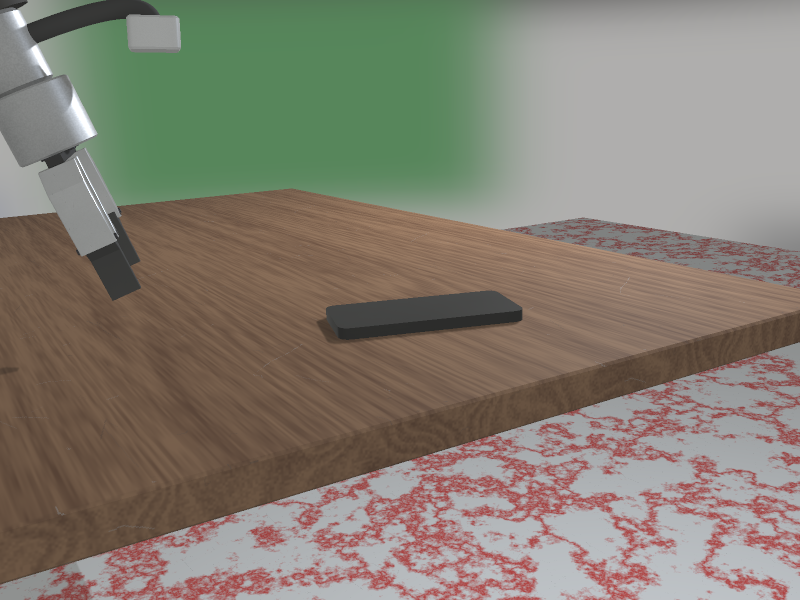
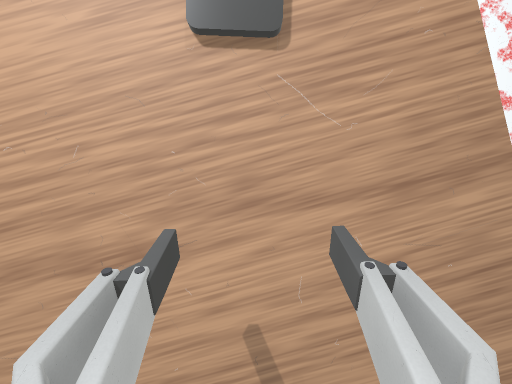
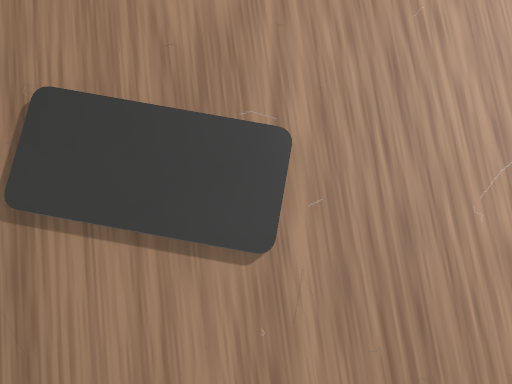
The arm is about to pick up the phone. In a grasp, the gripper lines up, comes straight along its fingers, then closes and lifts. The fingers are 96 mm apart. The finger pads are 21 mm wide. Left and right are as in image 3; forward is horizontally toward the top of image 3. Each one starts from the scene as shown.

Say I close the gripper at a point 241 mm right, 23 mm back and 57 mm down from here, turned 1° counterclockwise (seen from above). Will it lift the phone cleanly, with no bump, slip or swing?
Yes.

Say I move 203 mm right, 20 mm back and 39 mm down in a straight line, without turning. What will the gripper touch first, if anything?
Nothing

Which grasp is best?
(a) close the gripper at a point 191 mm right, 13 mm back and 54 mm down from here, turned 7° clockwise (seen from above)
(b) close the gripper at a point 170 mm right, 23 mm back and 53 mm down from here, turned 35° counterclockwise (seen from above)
(a)

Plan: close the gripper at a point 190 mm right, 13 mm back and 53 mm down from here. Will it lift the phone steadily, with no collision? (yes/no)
yes

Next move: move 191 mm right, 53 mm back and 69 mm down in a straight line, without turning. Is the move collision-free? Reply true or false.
false

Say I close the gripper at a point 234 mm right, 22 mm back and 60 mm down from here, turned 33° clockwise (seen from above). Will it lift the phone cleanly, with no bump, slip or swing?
No.

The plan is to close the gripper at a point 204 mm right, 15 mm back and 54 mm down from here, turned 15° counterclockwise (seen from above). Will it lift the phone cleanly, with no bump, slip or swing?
No

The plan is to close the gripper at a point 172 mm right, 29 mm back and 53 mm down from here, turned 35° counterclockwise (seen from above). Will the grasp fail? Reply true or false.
true

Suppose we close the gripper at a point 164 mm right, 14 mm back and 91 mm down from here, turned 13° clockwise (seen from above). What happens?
A finger hits the table on the way in.

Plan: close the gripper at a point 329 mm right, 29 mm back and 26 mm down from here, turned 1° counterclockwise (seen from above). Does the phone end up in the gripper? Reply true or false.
false

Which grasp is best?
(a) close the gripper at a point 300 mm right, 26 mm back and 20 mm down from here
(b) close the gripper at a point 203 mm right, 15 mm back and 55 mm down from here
(b)

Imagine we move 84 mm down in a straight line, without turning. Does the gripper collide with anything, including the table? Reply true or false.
true
